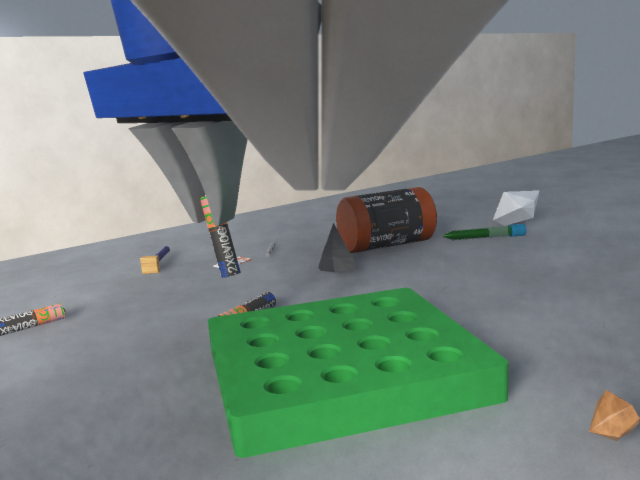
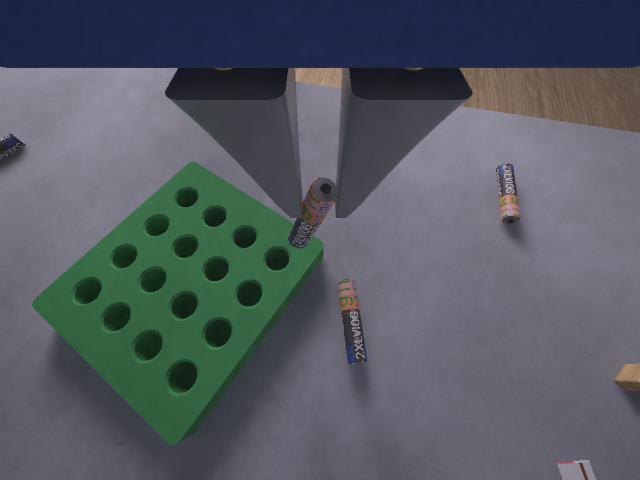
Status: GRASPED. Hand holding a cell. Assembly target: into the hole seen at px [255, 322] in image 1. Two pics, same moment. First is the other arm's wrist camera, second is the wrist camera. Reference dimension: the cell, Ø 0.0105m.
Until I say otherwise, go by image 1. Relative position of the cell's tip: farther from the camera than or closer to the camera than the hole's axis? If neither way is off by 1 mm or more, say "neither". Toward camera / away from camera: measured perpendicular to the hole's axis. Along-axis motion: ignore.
Farther
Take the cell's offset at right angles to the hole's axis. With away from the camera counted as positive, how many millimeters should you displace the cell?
-9.7 mm
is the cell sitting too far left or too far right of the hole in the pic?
too far left
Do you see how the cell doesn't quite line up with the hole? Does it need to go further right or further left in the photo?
It needs to go further right.
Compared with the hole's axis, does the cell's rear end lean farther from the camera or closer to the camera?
Farther
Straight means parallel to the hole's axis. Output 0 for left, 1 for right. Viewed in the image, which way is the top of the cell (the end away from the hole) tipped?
0
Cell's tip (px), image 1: (231, 275)
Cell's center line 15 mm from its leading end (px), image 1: (223, 248)
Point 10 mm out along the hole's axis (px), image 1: (253, 304)
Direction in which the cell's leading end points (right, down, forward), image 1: [0.26, 0.97, 0.04]
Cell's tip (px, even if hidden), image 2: (298, 238)
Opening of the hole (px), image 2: (277, 258)
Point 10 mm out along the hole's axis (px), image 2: (274, 251)
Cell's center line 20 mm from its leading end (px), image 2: (308, 220)
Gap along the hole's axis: 2.42 cm
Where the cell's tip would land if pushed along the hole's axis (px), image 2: (301, 256)
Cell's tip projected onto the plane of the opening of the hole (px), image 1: (235, 318)
